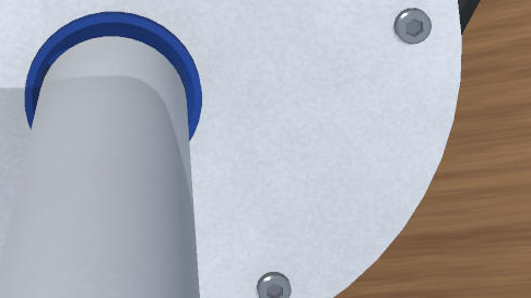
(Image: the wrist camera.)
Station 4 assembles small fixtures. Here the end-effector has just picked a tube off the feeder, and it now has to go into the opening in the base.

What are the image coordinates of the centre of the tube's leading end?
(112,105)

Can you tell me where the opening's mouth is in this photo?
(113,100)

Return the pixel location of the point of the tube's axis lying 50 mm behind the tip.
(98,281)

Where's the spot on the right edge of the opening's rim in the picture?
(187,99)

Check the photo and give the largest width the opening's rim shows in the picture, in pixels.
149 px

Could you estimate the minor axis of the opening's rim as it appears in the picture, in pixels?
140 px

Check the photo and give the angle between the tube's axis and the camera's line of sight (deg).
24°

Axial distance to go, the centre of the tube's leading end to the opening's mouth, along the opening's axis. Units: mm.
2 mm

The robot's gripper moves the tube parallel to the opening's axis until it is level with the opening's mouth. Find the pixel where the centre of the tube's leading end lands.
(112,100)

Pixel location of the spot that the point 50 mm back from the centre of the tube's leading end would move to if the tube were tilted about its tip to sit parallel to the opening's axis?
(114,253)

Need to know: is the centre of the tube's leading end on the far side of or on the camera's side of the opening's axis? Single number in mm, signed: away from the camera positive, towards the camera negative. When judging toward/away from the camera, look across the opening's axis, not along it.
0

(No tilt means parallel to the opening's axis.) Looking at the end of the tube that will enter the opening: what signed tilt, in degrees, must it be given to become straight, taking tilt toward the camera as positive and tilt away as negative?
-4°

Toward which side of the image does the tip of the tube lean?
Right

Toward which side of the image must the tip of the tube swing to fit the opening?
Left
